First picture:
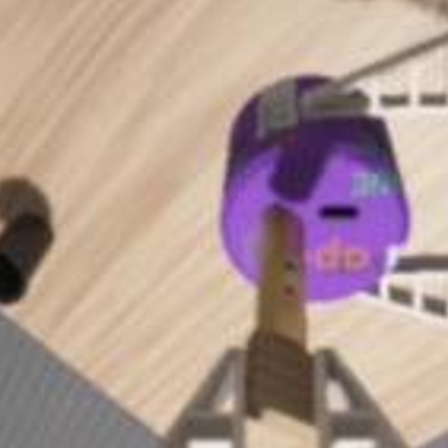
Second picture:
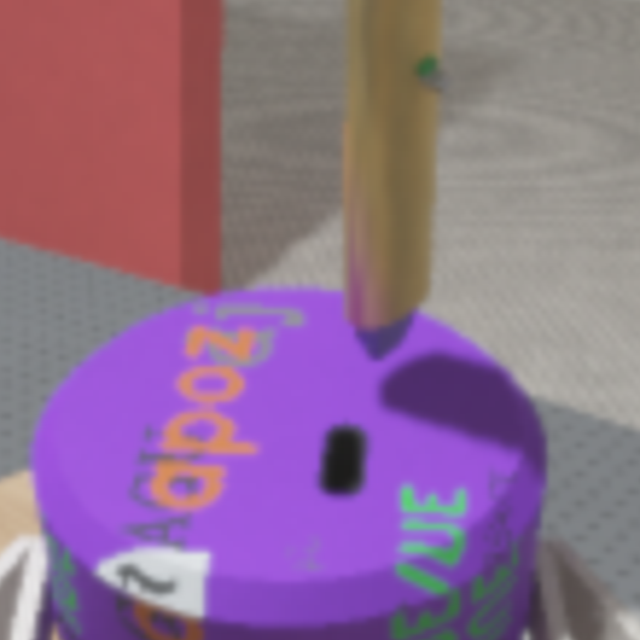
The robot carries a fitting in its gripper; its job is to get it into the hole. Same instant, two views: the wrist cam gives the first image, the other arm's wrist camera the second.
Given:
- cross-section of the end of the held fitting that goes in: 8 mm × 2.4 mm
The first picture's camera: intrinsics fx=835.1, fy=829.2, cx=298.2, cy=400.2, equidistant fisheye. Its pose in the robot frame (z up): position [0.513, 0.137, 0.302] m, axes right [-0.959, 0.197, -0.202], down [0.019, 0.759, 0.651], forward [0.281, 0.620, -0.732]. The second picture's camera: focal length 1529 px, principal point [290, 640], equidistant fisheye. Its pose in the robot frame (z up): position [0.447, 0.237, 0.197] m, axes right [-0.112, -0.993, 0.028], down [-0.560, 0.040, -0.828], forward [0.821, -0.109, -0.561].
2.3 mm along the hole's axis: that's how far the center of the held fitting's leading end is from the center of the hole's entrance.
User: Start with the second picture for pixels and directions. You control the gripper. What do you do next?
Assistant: Twist the fitting 30° counterclockwise, as seen from its back end. Move the fitting 3 mm left and 12 mm towards the camera. Then push it straight in.
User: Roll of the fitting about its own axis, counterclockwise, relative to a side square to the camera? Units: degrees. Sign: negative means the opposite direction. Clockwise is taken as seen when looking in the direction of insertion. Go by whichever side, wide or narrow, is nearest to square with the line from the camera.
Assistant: -33
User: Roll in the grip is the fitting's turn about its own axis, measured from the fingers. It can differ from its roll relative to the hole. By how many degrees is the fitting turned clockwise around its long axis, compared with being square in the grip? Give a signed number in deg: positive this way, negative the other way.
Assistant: 30
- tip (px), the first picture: [283, 207]
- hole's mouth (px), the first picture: [339, 212]
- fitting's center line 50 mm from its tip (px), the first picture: [281, 354]
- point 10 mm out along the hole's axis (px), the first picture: [342, 235]
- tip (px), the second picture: [387, 348]
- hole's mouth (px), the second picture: [344, 459]
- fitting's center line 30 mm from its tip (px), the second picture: [394, 24]
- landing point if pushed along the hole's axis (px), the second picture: [386, 370]
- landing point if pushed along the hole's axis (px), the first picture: [282, 202]
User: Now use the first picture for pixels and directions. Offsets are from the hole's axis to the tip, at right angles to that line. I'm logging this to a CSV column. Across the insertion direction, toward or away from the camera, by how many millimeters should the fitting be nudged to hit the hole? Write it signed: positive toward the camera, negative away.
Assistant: -4
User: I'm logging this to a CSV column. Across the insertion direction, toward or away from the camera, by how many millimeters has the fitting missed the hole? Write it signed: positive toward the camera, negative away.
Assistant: 4
